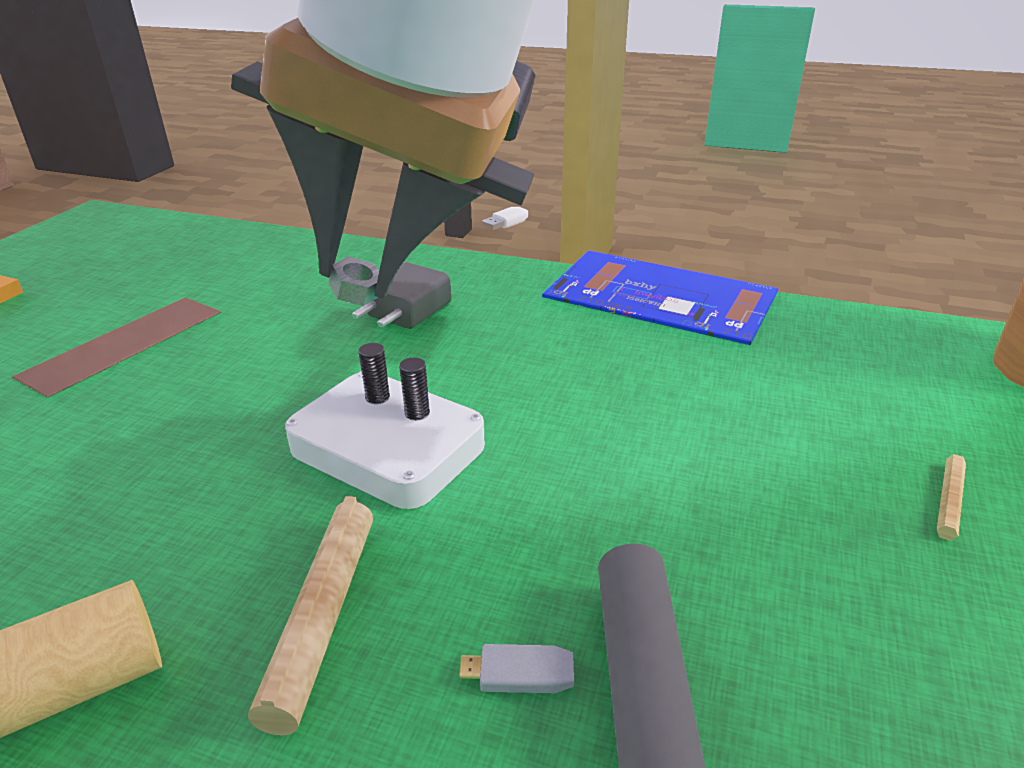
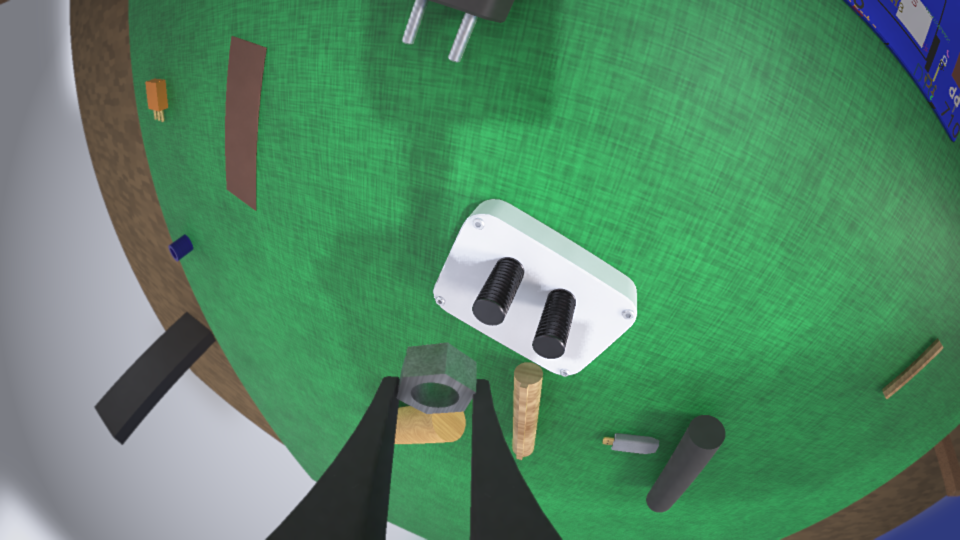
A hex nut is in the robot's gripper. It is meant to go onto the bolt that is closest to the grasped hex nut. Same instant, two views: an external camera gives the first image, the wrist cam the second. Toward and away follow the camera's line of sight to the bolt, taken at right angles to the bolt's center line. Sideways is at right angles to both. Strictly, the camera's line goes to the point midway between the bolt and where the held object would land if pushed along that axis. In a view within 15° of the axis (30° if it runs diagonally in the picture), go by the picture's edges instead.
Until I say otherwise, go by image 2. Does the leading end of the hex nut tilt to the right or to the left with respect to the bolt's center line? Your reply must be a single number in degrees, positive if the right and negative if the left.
-19

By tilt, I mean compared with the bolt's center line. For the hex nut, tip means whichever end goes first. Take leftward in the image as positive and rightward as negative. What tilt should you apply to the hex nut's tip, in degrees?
-19°

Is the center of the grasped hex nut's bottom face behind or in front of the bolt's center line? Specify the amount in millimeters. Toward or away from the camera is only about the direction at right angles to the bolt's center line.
in front, 0.2 mm

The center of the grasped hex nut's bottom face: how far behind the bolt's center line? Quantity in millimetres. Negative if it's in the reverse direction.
-0.2
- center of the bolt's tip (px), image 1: [371, 348]
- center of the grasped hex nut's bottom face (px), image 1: [353, 290]
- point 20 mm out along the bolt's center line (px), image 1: [365, 309]
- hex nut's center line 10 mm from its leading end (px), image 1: [358, 272]
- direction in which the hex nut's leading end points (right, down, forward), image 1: [-0.32, 0.72, 0.61]
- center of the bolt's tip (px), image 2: [487, 313]
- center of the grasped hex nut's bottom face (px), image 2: [438, 365]
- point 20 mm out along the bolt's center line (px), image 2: [465, 356]
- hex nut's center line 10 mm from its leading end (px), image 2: [435, 395]
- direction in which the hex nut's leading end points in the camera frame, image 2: [0.00, -0.64, 0.77]
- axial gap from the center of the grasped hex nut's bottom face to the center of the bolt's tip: 27.5 mm
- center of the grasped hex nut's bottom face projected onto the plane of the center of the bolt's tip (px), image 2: [472, 304]
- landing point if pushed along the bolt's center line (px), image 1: [361, 345]

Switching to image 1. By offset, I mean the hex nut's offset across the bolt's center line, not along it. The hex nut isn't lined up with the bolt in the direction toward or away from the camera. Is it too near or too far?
Too far

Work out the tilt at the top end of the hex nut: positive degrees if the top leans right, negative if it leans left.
+17°

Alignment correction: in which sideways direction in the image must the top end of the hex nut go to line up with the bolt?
Left
